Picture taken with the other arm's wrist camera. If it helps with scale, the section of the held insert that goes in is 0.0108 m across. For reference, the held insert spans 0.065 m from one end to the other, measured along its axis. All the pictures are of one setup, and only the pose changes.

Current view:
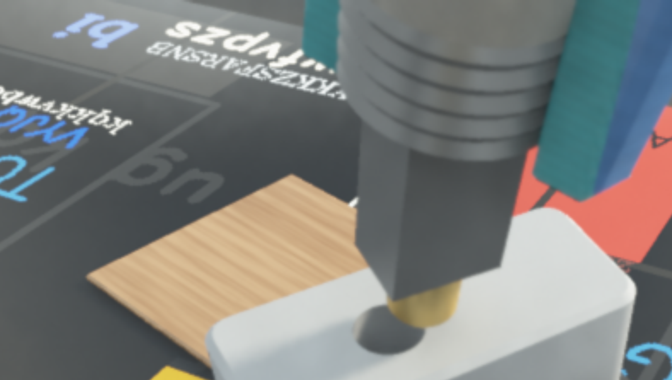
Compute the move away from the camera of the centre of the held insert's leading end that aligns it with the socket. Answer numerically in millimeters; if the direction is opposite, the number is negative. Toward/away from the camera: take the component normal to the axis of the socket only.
-2
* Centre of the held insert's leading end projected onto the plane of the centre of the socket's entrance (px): (422,320)

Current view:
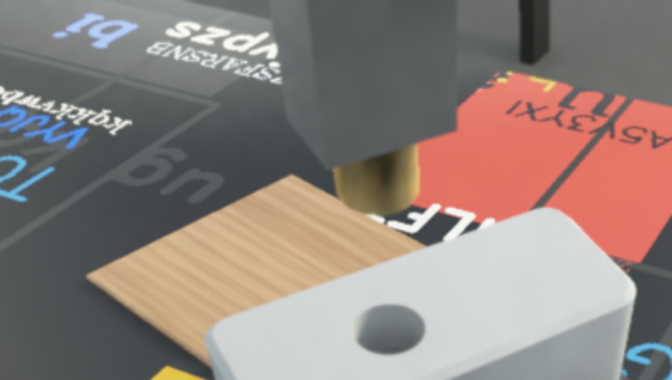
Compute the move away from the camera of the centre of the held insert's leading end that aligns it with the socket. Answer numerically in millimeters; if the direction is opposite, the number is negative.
0
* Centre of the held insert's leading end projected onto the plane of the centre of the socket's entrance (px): (389,328)

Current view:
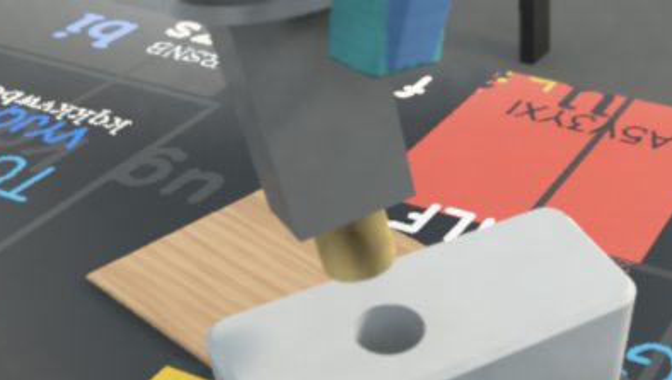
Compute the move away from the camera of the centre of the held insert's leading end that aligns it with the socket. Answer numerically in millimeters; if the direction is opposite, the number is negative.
-4
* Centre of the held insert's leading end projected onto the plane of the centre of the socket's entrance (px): (365,313)

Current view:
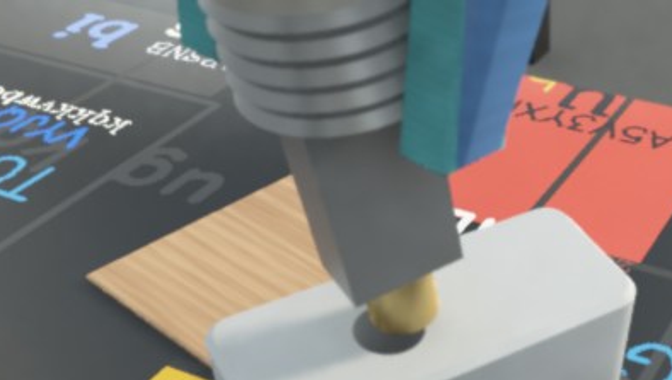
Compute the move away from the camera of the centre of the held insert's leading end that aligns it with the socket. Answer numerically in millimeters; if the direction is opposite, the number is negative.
-3
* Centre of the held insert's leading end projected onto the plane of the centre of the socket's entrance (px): (405,315)

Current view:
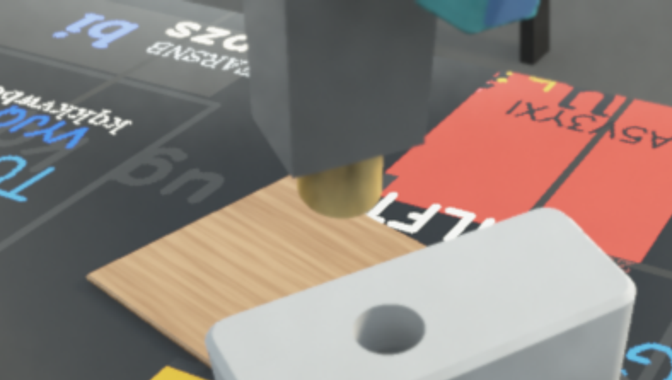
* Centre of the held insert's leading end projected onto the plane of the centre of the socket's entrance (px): (355,328)

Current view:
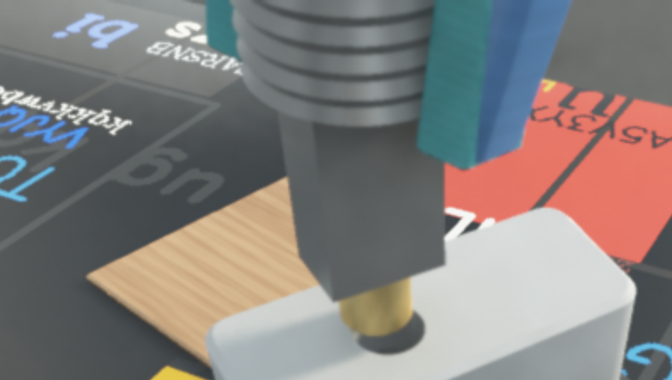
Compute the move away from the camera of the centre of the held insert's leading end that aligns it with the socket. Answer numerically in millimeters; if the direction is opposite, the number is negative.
-1
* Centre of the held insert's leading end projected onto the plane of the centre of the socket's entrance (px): (377,323)

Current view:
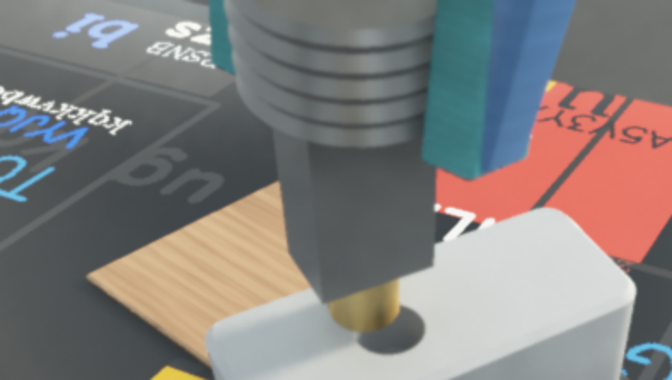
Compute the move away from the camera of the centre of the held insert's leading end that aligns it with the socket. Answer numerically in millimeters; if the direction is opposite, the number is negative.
-4
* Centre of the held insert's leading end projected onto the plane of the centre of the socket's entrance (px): (364,313)

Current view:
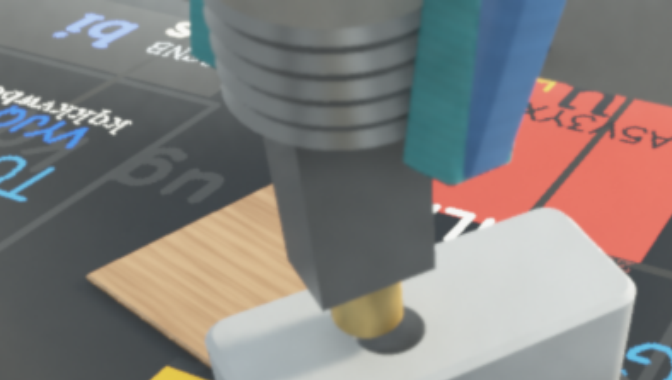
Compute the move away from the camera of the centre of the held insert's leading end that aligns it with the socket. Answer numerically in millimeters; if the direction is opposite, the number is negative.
-1
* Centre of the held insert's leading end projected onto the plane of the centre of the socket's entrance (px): (368,324)
